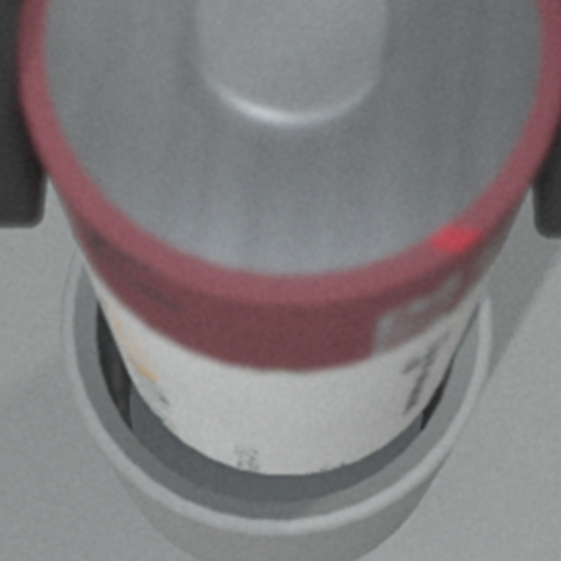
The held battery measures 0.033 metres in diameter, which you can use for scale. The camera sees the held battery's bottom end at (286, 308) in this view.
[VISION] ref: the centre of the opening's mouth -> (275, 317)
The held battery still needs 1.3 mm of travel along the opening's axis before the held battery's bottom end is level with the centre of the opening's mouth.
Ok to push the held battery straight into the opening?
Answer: Yes. It's lined up and straight, so slide it straight in.
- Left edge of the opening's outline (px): (93, 315)
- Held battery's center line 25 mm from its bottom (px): (287, 227)
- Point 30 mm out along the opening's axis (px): (275, 220)
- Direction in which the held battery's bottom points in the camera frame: [0.02, 0.25, 0.97]
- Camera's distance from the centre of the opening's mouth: 15.3 cm
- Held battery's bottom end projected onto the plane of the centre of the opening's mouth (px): (286, 311)
